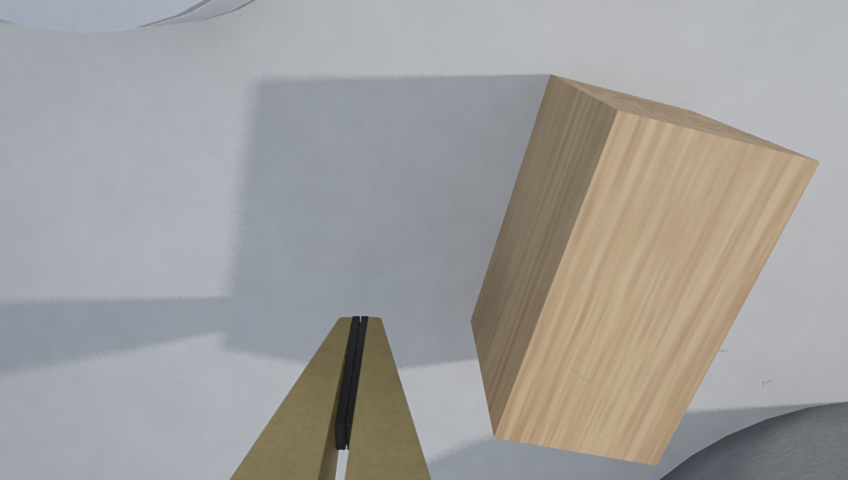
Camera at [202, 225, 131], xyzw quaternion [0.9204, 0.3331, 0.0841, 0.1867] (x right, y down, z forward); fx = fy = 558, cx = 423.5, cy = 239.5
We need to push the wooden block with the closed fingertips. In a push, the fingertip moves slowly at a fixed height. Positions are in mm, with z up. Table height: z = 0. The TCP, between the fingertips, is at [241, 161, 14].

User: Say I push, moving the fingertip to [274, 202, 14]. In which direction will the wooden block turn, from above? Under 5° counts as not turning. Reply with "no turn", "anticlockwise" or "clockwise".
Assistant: anticlockwise
